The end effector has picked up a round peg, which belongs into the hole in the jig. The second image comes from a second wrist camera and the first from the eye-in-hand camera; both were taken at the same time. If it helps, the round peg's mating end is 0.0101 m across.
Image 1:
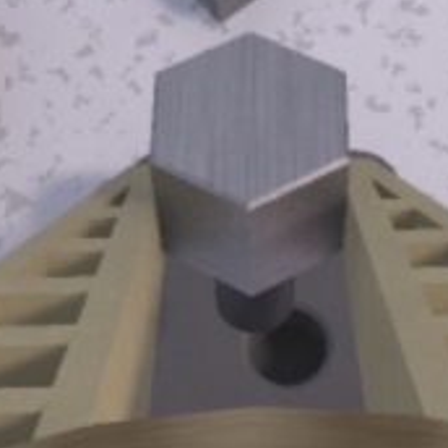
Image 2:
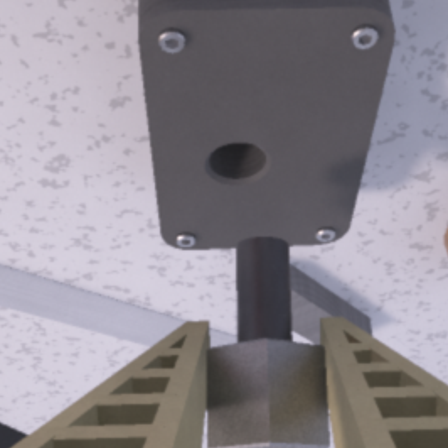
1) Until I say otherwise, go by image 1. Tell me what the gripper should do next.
Swing the round peg's rear end 4.5 degrees to the left and 11.4 degrees toward the viewer, pivoting on its tip. Move the round peg 0.0033 m to the right and 0.0013 m toward the viewer. Then push it straight in.
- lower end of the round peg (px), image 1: [254, 298]
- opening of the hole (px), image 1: [286, 344]
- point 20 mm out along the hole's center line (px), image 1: [280, 301]
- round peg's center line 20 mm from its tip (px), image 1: [252, 211]
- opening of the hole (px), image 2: [237, 164]
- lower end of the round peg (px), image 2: [262, 246]
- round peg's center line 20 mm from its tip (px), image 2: [265, 350]
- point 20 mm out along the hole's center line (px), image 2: [244, 249]
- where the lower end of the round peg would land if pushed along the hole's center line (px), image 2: [255, 166]
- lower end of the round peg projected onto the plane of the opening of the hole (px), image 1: [262, 340]
